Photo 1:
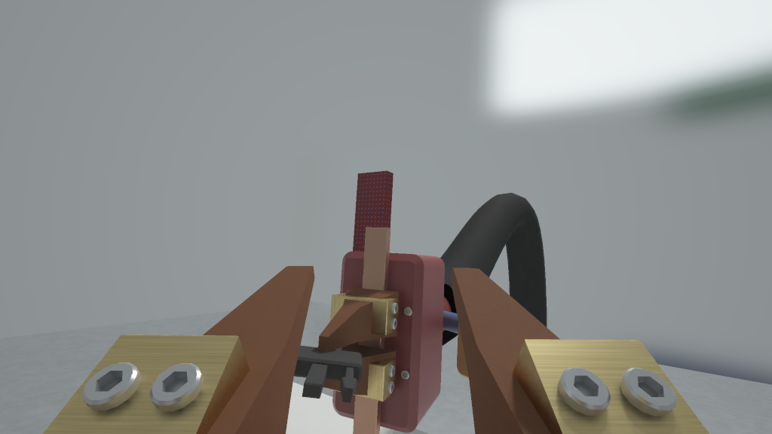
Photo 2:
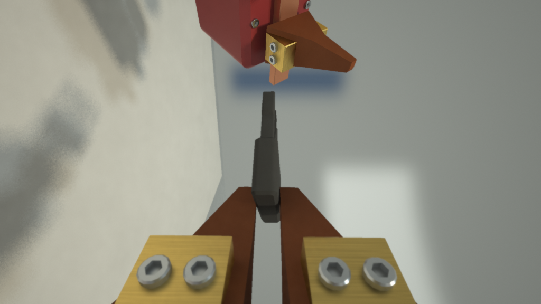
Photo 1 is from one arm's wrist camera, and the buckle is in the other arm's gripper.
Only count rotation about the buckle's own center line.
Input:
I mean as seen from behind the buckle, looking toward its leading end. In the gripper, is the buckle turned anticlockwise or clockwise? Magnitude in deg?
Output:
5 degrees anticlockwise
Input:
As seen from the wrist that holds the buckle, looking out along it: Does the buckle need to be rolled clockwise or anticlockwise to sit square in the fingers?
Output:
Clockwise
